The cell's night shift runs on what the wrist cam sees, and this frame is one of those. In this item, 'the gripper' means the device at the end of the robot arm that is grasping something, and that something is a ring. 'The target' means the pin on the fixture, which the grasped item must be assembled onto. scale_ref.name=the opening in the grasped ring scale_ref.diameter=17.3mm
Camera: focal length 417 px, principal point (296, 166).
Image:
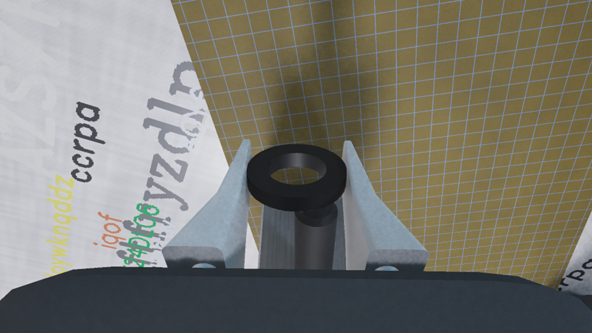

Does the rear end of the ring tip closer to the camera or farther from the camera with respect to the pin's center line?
Farther
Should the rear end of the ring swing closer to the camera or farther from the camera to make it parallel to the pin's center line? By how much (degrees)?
Closer, 9°
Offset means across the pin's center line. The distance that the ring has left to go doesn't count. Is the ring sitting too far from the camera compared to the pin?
No
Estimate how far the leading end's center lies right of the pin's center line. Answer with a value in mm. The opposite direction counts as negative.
-7
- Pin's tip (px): (316, 206)
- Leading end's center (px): (296, 182)
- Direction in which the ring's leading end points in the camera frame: [-0.01, 0.85, 0.53]
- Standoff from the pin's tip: 23 mm
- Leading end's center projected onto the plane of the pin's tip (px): (296, 232)
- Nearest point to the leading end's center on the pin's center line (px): (318, 156)
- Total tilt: 9°
